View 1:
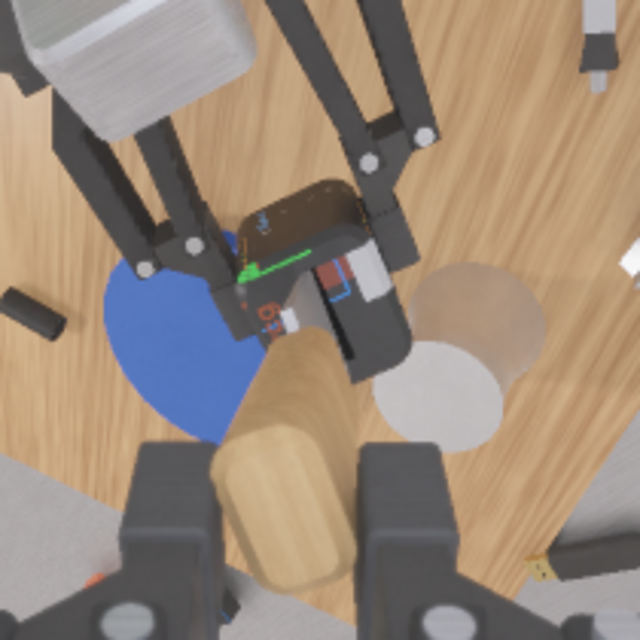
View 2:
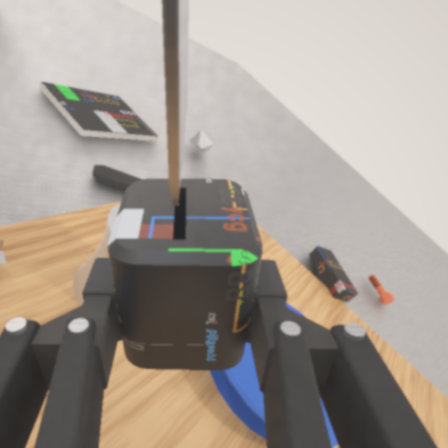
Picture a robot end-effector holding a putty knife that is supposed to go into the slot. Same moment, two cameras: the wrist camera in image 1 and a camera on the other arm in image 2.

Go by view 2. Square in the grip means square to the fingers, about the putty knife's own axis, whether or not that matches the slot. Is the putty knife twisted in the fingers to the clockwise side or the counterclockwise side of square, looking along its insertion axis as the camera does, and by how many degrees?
the counterclockwise side, 22 degrees
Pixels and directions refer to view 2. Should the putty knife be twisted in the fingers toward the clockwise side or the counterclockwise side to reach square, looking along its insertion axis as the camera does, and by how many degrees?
the clockwise side, 22 degrees
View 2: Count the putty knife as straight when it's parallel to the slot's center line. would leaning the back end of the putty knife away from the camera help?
yes
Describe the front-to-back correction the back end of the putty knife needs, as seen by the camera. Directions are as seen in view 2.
Leaning away from the camera
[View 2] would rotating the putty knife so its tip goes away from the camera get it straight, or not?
no
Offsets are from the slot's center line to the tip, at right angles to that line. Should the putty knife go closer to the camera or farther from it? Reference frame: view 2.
Farther
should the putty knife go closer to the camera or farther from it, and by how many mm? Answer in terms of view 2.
farther from the camera, 5.2 mm
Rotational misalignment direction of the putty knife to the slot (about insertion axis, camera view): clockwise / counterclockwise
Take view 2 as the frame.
clockwise
